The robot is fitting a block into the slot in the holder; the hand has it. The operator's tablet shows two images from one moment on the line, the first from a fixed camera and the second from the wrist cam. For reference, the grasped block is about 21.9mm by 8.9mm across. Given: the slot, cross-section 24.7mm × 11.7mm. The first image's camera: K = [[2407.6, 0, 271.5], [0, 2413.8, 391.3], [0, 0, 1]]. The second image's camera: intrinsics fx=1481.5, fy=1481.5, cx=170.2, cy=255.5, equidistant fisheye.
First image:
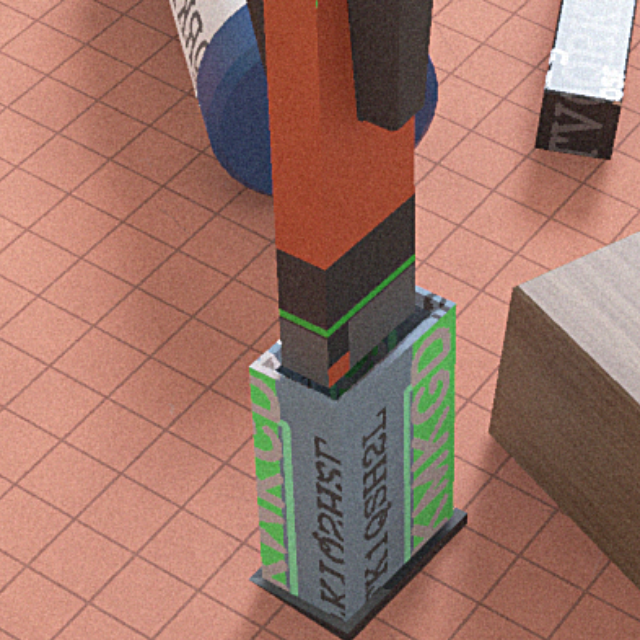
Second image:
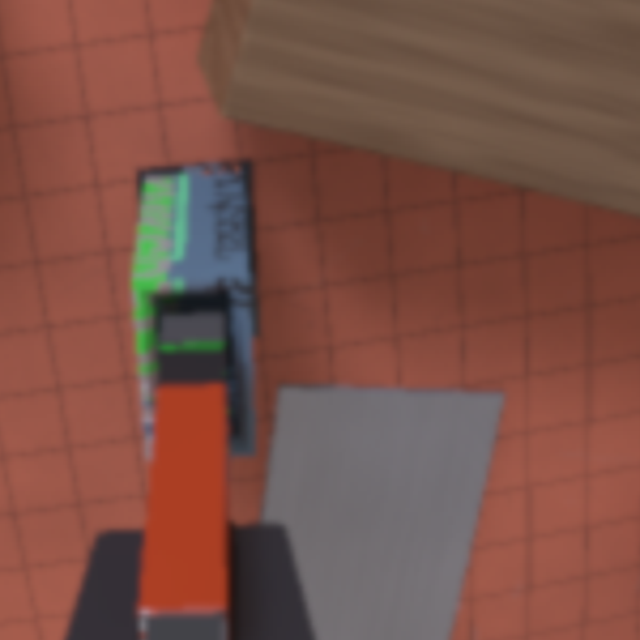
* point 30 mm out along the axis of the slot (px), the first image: (350, 175)
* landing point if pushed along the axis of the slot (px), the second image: (197, 380)
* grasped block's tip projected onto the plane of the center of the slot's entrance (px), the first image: (349, 339)
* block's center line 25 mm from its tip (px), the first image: (345, 207)
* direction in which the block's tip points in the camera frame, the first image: [0.04, 0.74, 0.67]
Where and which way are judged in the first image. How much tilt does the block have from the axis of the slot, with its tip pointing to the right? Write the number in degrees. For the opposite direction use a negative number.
0.0
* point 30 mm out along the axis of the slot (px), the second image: (193, 476)
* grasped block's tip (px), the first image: (349, 338)
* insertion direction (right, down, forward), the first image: [0.04, 0.74, 0.67]
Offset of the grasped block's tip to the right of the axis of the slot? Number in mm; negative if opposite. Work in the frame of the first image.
-1
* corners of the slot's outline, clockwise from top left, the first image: (273, 363), (371, 278), (432, 306), (336, 393)
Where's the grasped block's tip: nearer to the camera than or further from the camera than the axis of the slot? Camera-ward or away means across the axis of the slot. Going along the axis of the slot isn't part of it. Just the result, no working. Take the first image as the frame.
nearer
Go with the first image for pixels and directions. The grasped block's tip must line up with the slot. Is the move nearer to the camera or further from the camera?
further
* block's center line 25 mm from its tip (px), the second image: (194, 466)
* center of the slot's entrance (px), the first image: (354, 334)
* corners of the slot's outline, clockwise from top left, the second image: (151, 298), (231, 294), (239, 442), (162, 445)
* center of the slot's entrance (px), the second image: (196, 372)
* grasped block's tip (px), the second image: (197, 380)
